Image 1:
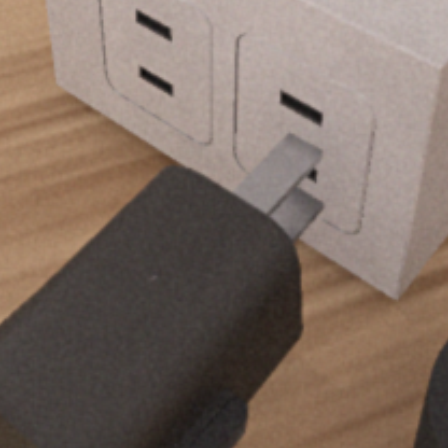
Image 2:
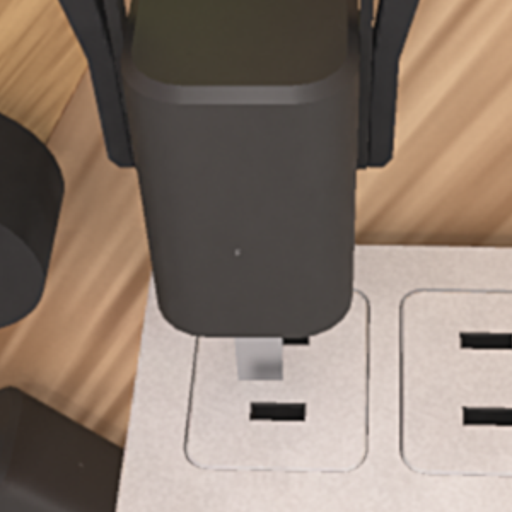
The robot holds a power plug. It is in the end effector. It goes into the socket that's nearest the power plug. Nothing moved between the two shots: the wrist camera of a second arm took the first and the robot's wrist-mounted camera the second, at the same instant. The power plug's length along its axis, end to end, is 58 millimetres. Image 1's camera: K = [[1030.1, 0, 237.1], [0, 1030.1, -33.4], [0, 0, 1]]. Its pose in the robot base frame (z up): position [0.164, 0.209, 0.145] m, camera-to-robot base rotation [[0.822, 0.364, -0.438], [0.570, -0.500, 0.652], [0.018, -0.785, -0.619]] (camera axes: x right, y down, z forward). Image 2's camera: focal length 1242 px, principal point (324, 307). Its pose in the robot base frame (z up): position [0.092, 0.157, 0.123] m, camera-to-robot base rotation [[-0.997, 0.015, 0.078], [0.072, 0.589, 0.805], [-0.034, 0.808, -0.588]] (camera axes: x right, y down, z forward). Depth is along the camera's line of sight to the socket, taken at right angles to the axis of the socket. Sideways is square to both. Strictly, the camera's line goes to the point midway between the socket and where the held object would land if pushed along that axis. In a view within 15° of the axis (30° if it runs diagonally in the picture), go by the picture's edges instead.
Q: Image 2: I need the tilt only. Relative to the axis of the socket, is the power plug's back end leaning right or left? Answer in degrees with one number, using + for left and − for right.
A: -1

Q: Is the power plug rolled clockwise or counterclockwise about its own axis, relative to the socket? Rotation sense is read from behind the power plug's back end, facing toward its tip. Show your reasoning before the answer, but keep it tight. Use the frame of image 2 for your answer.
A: Across its tip, its midline runs from (240, 342) to (284, 342)
Matched to the socket, that would run from (240, 341) to (284, 343)
So it's rolled about 2° counterclockwise
Answer: Counterclockwise

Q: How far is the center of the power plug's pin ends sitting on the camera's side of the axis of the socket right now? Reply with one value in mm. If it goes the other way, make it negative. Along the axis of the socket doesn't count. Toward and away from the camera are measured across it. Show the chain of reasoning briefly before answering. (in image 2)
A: Image 2: tip at (262, 342), socket at (280, 373)
Image 1: tip at (308, 169), socket at (298, 137)
Let g be the gap along the axis, d the offset away from image 2's camera, and s the offset to the right in image 2
s ≈ -2.2 mm
In image 2 it looks 4.6 mm out along the axis: 0.55 g + 0.84 d + 0.01 s = 4.6
In image 1 it looks 2.5 mm out along the axis: 0.82 g + 0.48 d + 0.32 s = 2.5
Solving: g = 1.1 mm, d = 4.8 mm
Answer: -4.8

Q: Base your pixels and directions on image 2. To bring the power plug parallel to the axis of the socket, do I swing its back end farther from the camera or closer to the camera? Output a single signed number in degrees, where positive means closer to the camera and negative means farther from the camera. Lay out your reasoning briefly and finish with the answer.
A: If it were straight, the power plug would be seen about 35° from end-on
It's seen about 39° from end-on
Its back end leans 39 - 35 = 4° farther from the camera, so its tip points closer to the camera
Answer: 4

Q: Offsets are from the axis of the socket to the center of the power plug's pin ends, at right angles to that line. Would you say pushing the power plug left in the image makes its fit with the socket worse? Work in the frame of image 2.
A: Yes

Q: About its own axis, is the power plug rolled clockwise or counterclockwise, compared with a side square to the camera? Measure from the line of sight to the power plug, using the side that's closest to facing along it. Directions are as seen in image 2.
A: Clockwise
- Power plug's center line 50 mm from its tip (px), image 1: (77, 424)
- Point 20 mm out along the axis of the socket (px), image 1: (216, 219)
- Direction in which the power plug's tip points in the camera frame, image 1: [0.63, -0.54, 0.57]
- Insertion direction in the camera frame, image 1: [0.62, -0.48, 0.62]
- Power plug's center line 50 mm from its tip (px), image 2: (245, 64)
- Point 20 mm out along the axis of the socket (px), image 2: (273, 288)
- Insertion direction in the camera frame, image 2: [0.01, 0.59, 0.81]
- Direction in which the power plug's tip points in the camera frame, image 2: [0.00, 0.65, 0.76]
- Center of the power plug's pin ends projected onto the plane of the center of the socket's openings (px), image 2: (262, 346)
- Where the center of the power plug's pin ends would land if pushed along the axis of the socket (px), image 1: (311, 165)
